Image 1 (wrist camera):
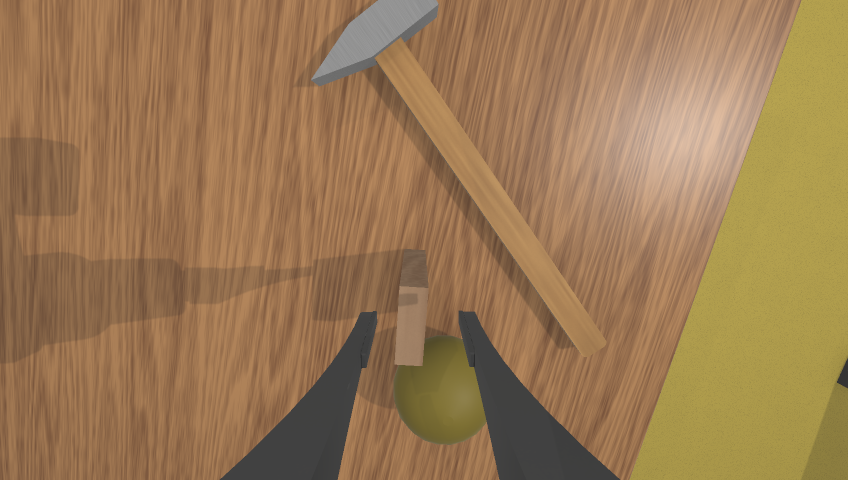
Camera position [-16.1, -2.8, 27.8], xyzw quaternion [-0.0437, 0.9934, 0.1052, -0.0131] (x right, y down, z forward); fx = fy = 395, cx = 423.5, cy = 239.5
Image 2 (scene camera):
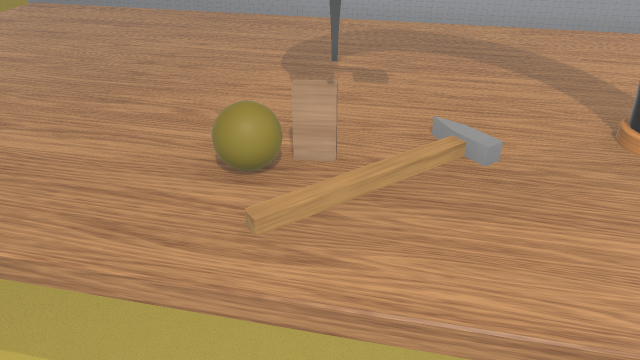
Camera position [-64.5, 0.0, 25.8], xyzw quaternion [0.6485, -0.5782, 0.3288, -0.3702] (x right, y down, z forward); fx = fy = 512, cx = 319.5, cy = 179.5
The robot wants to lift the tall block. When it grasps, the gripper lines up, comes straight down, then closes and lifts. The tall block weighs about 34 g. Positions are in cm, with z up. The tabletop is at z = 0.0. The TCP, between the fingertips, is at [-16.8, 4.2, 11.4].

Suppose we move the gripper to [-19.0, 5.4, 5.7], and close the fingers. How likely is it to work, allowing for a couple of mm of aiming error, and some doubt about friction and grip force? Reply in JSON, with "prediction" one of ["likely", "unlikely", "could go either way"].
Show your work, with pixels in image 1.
Open fingertips: [423, 301] and [483, 300]
Their height above the table: 5.7 cm
Way in: a finger hits the tall block at [421, 323].
Answer: {"prediction": "unlikely"}

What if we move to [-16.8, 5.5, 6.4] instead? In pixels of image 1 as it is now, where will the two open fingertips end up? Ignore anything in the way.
[384, 304] and [446, 303]

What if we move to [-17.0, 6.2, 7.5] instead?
[385, 322] and [451, 322]

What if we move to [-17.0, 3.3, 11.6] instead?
[382, 299] and [465, 299]

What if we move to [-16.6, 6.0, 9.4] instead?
[375, 335] and [447, 335]
